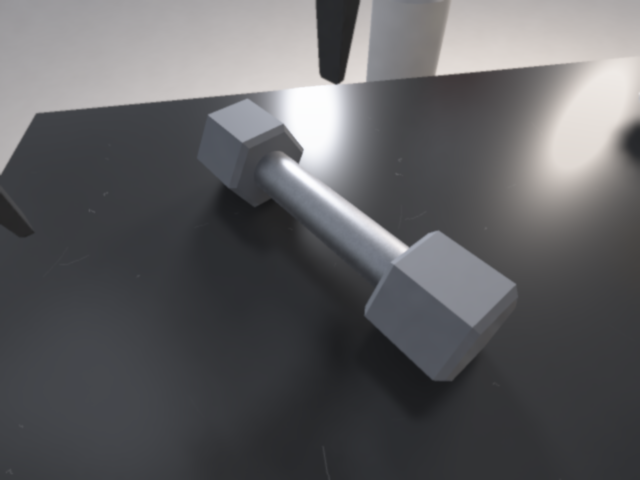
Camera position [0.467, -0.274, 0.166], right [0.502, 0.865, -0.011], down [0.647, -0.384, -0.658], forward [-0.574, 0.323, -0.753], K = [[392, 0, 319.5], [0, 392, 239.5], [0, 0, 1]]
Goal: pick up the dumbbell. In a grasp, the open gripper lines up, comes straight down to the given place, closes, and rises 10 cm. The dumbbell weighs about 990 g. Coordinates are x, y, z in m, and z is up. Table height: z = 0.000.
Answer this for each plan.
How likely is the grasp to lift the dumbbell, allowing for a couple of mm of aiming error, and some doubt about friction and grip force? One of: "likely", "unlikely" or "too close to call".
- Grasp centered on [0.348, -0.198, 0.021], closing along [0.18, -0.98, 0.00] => likely
